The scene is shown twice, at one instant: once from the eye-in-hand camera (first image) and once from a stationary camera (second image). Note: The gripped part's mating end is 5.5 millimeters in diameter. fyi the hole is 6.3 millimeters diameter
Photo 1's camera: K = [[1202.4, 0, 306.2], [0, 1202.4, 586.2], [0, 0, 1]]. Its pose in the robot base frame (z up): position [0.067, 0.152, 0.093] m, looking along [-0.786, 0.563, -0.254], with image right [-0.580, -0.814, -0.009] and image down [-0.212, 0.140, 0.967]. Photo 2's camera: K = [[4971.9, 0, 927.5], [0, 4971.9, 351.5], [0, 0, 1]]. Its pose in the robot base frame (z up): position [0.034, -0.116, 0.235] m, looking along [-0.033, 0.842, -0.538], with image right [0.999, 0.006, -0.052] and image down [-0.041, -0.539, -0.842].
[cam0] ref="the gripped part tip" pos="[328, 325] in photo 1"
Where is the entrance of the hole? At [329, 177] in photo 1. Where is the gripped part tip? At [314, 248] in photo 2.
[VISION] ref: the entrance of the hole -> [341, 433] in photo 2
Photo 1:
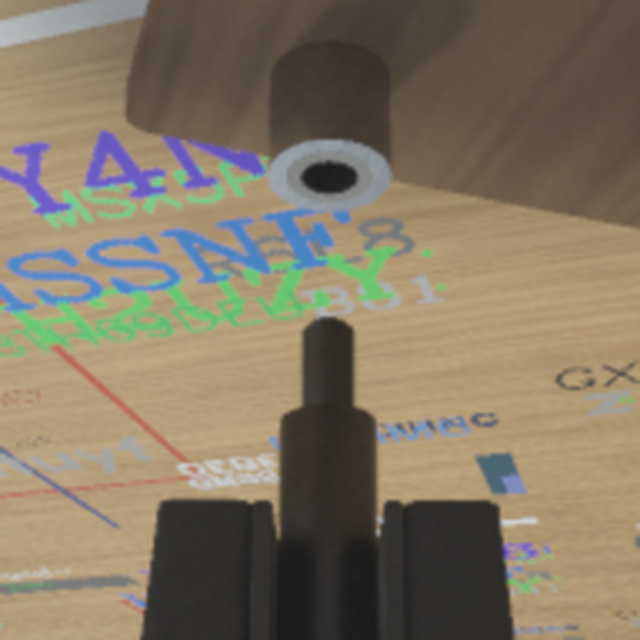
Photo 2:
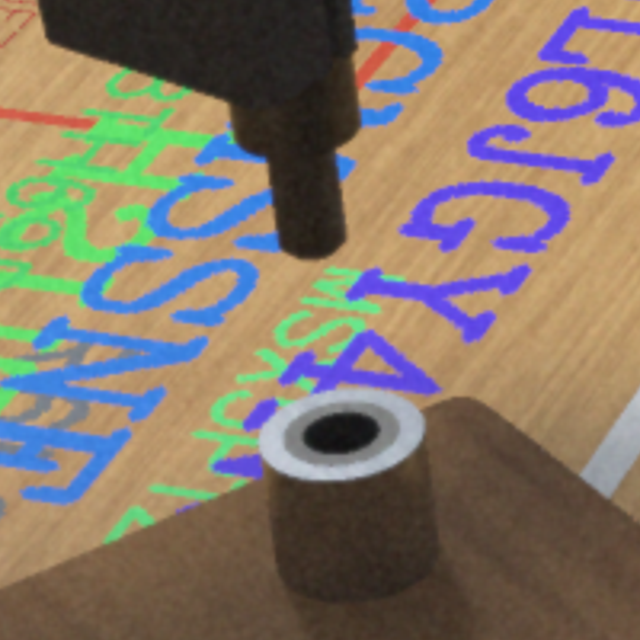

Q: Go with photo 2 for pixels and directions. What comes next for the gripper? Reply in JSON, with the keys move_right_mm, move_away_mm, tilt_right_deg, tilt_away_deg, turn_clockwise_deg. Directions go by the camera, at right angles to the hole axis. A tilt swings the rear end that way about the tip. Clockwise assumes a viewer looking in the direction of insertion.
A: {"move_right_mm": 0.1, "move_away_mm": -0.1, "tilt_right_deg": 0, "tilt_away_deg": 0, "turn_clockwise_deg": 0}

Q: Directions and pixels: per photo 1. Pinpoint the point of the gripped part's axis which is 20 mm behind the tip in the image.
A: [327, 506]

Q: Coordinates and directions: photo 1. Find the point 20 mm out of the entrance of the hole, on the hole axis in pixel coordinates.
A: [328, 346]

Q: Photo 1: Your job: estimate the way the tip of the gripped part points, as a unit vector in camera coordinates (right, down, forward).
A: [0.01, -0.97, 0.25]

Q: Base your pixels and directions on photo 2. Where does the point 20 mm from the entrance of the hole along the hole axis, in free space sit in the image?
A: [311, 221]

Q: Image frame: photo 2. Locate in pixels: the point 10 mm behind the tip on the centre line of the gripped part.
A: [298, 138]

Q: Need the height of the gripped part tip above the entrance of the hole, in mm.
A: 17.4

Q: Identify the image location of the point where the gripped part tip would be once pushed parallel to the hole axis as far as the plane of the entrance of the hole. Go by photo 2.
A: [339, 433]

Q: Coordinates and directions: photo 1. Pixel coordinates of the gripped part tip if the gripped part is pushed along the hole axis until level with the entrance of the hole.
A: [329, 178]
